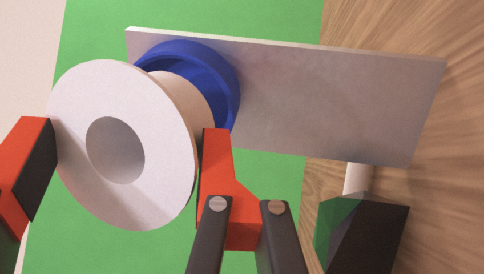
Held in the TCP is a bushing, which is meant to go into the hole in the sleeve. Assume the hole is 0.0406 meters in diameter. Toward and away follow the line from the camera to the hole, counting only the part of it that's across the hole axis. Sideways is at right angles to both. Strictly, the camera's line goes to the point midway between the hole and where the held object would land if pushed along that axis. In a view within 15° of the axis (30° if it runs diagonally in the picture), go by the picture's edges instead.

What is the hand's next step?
Tilt the bushing's rear end 18 degrees to the right and 3 degrees away from the viewer, pivoting on its leading end. Then slide it straight in.
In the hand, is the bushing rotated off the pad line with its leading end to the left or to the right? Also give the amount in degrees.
24 degrees right
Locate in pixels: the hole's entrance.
(176, 109)
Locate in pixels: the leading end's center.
(165, 125)
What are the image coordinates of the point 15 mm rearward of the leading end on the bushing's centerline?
(141, 137)
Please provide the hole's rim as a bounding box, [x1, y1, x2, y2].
[127, 59, 226, 151]
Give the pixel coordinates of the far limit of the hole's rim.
(155, 143)
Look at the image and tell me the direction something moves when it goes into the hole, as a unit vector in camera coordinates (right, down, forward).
[0.14, -0.52, 0.84]
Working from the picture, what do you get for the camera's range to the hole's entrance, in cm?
14.8 cm
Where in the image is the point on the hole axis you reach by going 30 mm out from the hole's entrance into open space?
(150, 150)
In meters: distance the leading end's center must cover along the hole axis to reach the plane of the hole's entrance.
0.0132 m
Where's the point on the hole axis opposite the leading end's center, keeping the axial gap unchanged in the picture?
(166, 125)
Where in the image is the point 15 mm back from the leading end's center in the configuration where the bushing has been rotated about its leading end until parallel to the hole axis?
(151, 147)
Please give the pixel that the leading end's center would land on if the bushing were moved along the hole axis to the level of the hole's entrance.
(176, 109)
